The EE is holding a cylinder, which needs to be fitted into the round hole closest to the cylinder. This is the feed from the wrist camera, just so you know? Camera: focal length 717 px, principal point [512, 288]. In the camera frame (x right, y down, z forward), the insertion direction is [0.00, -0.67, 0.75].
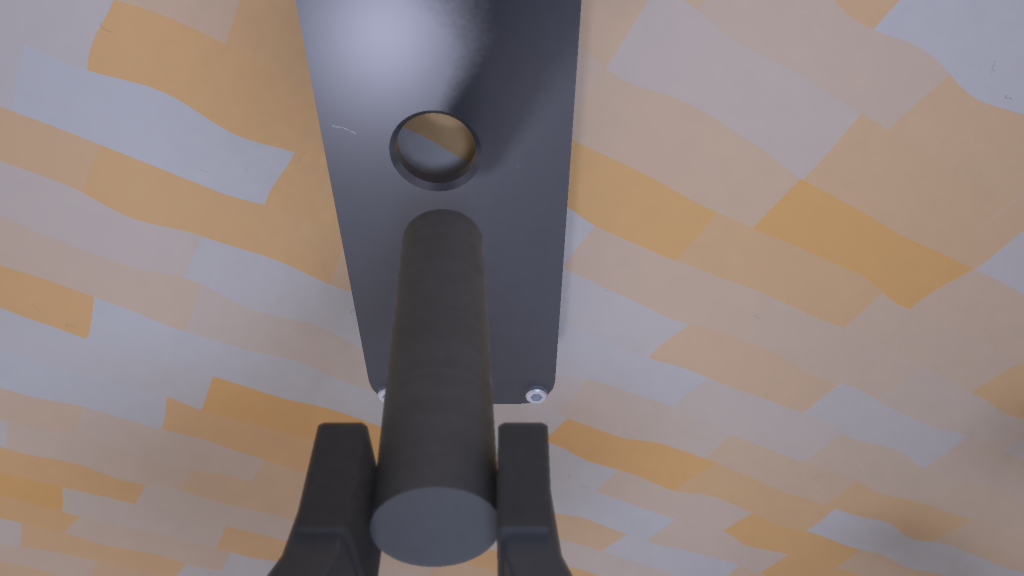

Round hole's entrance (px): [435, 152]
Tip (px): [442, 244]
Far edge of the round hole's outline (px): [431, 185]
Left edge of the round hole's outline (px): [395, 146]
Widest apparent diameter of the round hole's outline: 81 px
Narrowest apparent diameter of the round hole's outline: 69 px
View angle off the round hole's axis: 32°
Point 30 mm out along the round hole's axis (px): [423, 233]
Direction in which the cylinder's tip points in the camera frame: [-0.06, -0.59, 0.81]
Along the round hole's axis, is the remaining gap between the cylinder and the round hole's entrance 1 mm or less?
No
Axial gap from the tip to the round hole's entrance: 25 mm
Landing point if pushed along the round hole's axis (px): [450, 178]
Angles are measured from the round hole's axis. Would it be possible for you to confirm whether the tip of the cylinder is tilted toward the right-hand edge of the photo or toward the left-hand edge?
It is tilted toward the left-hand edge.
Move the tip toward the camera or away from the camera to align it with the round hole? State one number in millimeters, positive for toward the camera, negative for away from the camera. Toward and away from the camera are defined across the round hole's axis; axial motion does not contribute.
6
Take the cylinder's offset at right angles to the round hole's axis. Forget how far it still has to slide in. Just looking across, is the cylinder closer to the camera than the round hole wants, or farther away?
farther away
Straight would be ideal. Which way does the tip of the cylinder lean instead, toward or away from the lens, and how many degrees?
Away from the lens, 6°
